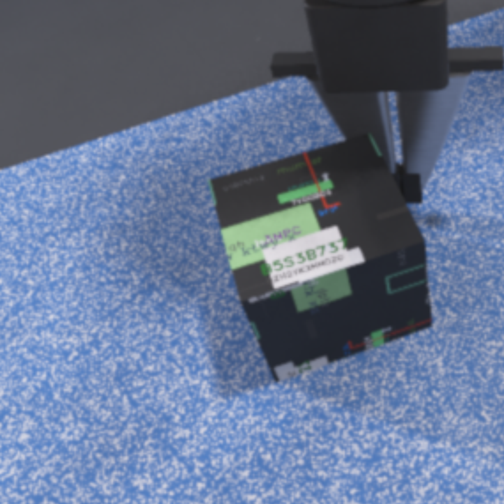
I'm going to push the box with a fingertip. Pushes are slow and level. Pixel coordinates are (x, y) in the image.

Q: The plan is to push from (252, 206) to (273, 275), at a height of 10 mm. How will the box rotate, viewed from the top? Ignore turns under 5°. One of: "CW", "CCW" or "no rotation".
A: CCW
